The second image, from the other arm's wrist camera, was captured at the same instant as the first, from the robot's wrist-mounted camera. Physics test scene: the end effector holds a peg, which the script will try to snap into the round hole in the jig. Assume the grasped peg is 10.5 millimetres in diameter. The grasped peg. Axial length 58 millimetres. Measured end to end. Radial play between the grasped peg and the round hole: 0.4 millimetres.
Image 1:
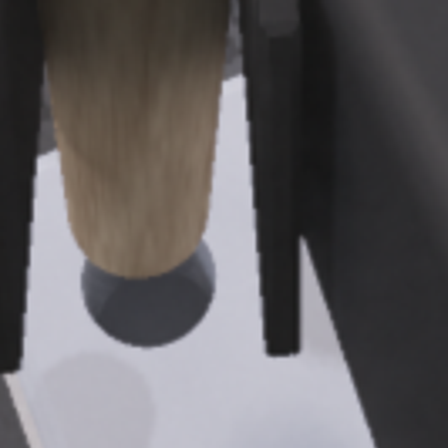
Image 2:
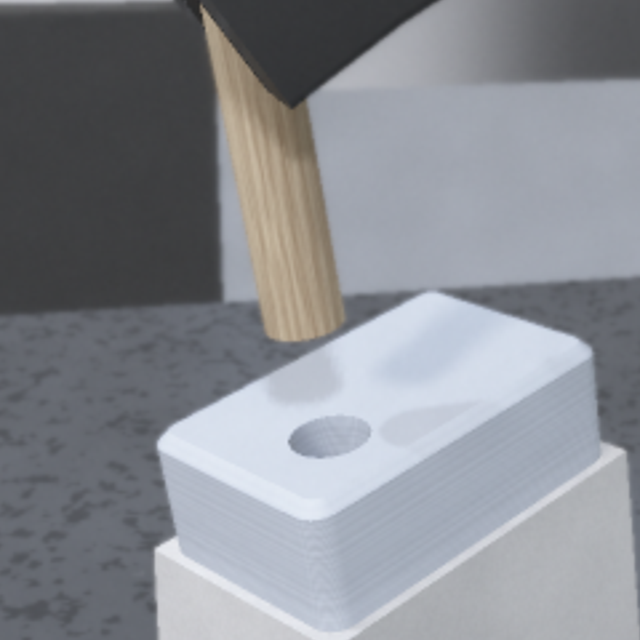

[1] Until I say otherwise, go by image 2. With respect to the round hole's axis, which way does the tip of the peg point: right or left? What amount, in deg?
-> right, 1°
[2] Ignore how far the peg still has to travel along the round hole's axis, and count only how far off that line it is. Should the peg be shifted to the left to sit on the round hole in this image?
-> No
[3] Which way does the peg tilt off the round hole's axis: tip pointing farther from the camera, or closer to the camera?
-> closer
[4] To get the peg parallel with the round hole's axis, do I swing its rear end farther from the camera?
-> no
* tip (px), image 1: (138, 207)
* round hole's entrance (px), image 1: (148, 279)
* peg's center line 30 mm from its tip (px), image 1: (135, 48)
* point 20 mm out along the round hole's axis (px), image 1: (136, 206)
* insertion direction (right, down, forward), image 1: [-0.03, 0.49, 0.87]
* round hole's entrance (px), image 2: (329, 436)
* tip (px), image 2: (305, 323)
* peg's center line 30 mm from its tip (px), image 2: (263, 100)
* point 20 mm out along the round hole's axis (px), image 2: (307, 302)
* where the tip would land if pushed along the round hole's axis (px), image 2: (324, 437)
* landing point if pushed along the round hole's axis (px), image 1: (148, 269)
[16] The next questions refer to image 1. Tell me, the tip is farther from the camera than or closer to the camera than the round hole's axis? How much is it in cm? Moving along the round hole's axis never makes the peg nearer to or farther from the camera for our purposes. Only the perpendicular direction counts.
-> farther, 0.08 cm
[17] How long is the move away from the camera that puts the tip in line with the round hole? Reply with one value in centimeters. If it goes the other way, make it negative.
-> -0.08
